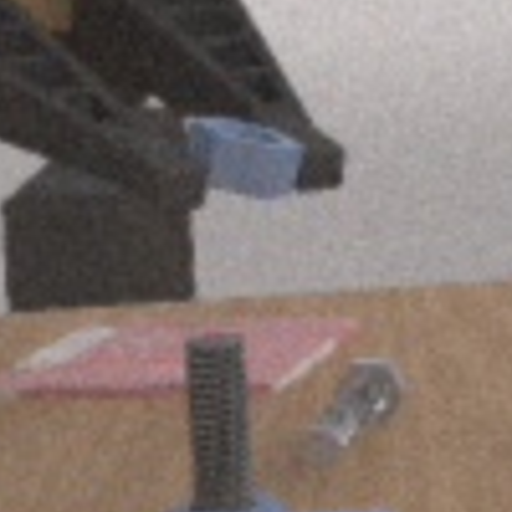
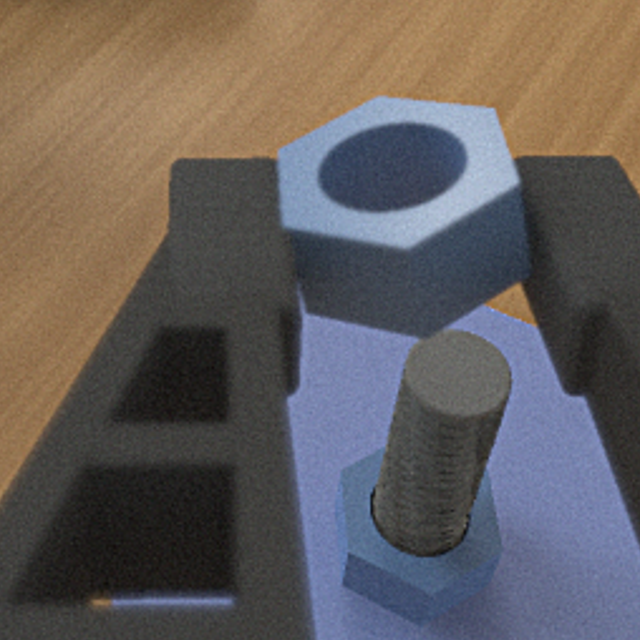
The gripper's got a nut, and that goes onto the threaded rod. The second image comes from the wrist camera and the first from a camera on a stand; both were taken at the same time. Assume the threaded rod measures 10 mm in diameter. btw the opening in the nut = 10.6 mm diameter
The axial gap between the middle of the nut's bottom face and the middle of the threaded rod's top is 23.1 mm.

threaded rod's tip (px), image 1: [213, 338]
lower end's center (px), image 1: [234, 183]
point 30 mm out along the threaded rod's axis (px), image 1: [202, 149]
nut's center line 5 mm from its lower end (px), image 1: [242, 153]
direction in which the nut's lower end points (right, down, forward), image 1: [-0.28, 0.96, 0.04]
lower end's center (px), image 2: [409, 256]
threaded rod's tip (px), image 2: [458, 371]
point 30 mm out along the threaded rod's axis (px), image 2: [522, 144]
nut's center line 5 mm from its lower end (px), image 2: [399, 204]
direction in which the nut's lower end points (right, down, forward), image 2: [0.24, 0.81, 0.54]
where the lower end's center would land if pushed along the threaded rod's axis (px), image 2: [376, 419]
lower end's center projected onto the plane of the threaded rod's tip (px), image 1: [242, 326]
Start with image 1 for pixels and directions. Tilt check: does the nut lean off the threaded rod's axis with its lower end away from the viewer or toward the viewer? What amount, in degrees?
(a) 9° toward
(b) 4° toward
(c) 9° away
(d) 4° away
d
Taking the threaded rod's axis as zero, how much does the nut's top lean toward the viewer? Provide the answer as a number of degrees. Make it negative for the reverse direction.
4
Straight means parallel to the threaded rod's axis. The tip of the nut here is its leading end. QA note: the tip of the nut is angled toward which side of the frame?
Left
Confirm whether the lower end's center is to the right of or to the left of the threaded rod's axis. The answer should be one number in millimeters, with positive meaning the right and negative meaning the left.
4.6
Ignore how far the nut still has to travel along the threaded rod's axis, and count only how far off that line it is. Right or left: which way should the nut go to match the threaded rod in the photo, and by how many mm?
Left, 4.6 mm
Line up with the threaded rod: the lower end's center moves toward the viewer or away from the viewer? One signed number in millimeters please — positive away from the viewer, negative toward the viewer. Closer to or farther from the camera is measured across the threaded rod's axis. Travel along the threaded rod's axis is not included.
-8.2
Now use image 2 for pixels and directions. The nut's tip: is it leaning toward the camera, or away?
toward
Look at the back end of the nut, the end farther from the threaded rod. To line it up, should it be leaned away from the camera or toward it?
Toward it
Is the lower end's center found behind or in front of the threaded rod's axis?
in front
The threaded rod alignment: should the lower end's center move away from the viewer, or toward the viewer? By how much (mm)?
7.3 mm away
